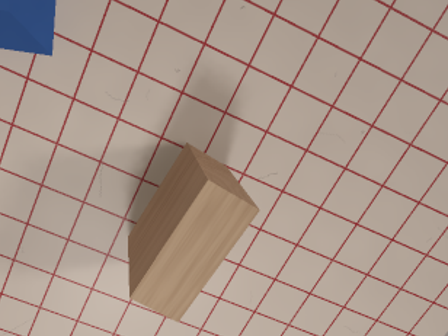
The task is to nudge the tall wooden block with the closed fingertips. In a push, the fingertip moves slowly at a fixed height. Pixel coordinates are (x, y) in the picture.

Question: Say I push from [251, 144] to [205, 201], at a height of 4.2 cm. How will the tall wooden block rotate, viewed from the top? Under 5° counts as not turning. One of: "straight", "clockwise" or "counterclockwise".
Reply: straight
